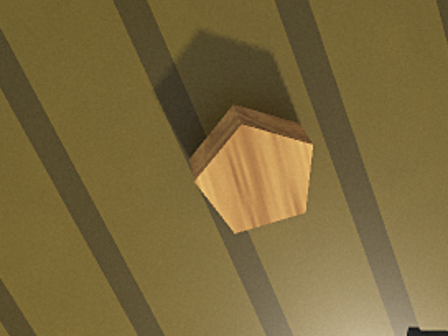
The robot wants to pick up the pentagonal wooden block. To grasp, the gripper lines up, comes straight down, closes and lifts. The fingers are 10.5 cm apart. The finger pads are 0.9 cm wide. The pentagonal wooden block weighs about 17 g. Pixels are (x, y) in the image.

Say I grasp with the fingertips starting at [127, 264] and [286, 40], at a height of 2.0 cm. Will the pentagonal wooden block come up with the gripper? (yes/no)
no
